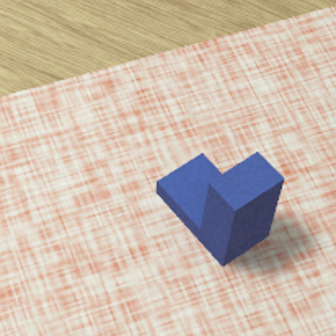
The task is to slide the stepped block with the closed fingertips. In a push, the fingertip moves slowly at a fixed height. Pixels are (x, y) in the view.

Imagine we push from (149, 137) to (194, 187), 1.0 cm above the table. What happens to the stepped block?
It slides along with almost no turn.
